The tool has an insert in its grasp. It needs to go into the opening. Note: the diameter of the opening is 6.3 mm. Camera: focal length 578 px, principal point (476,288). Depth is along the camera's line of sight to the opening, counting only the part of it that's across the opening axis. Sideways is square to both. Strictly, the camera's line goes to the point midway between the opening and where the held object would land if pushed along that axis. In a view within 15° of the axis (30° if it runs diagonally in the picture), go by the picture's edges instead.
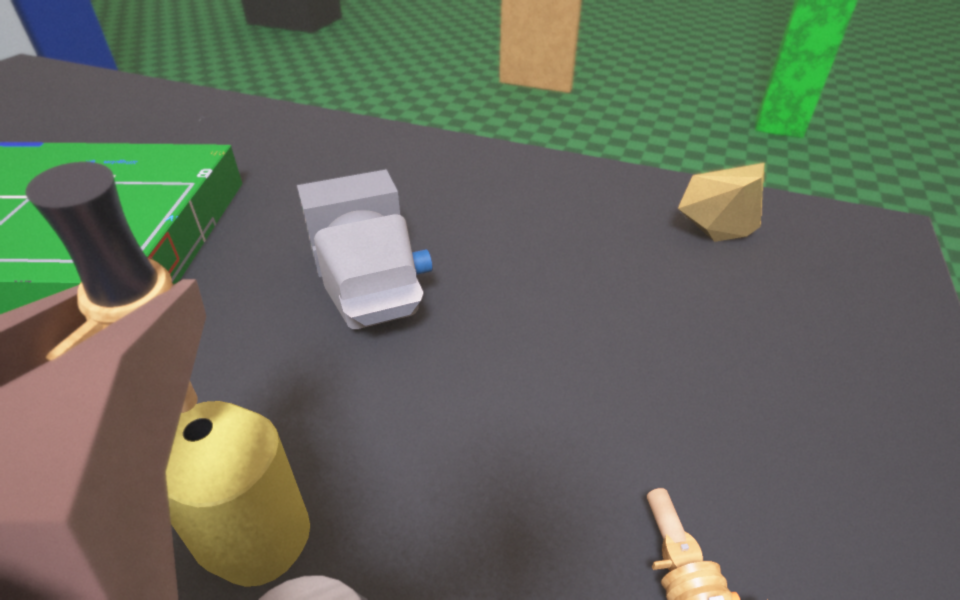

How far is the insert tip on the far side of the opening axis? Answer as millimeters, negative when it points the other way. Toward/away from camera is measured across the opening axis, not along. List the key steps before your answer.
Tip at (183,402), opening at (197,429)
Gap along the axis ≈ 11.7 mm
Pushed straight in, it lands at (201,435)
Its miss has a component of 6.4 px toward the camera
Scale that way ≈ 3.26 px/mm
Offset = 6.4 / 3.26 = 2.0 mm
Answer: -2.0
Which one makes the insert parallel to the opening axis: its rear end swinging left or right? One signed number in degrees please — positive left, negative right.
0
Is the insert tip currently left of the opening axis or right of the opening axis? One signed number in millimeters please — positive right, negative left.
0.0
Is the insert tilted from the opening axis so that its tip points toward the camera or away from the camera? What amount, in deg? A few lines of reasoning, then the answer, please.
If it were straight, the insert would be seen about 45° from end-on
It's seen about 38° from end-on
Its rear end leans 45 - 38 = 7° toward the camera, so its tip points away from the camera
Answer: away, 7°
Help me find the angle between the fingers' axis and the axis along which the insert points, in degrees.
74°
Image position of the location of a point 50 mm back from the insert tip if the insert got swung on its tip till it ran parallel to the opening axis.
(78,199)
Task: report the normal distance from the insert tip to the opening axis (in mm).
2.0 mm
